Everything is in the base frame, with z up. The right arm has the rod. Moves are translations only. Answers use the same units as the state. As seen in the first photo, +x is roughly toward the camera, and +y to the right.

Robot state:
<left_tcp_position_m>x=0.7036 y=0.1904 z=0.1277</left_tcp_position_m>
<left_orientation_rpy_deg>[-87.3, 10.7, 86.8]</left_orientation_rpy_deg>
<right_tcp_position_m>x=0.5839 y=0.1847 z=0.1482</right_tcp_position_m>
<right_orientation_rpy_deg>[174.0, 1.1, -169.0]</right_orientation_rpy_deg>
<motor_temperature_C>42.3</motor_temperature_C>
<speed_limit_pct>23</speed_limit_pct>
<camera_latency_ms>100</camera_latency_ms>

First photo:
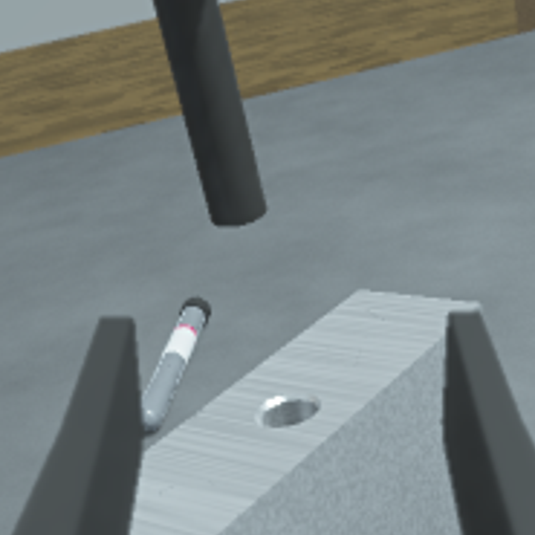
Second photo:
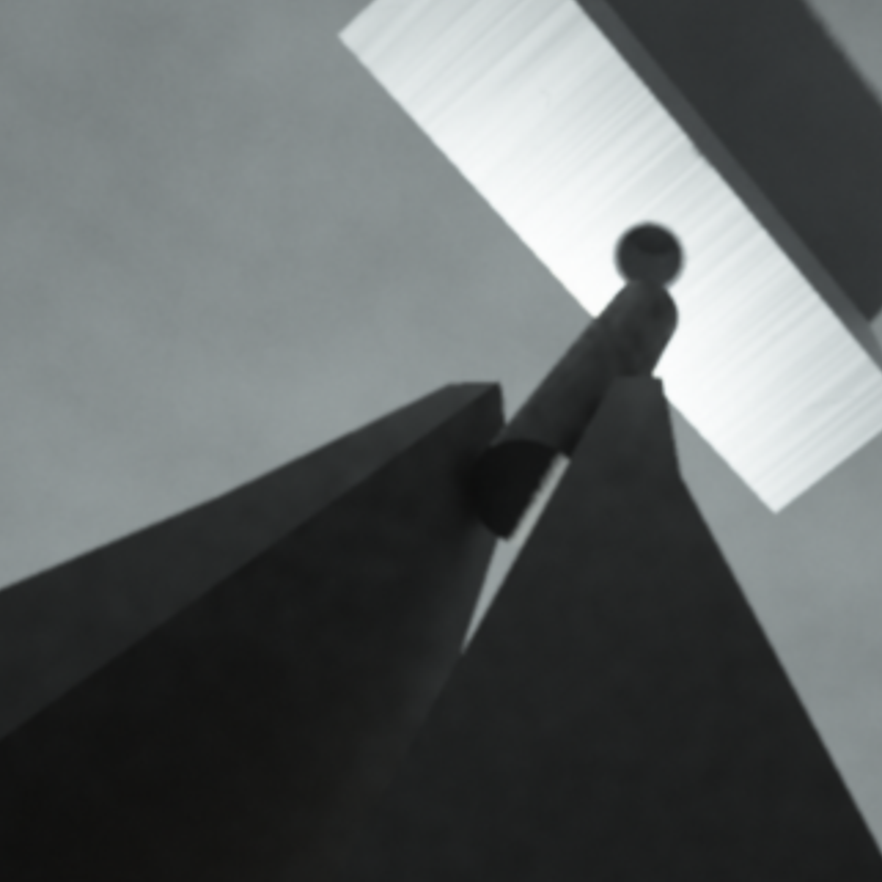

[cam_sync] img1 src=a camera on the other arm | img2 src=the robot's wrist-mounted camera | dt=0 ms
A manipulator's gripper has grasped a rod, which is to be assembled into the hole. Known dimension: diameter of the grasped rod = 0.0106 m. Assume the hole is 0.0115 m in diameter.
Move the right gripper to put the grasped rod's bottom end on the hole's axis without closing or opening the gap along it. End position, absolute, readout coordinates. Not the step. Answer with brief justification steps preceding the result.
Now at x=0.5839 y=0.1847 z=0.1482
Move by x=0.0007 y=0.0005 z=0.0000
x: 0.5839 + 0.0007 = 0.5846
y: 0.1847 + 0.0005 = 0.1852
z: 0.1482 + 0.0000 = 0.1482
Answer: x=0.5846 y=0.1852 z=0.1482

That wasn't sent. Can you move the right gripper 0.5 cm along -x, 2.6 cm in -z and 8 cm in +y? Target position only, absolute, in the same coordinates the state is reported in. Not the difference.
x=0.5789 y=0.2647 z=0.1222
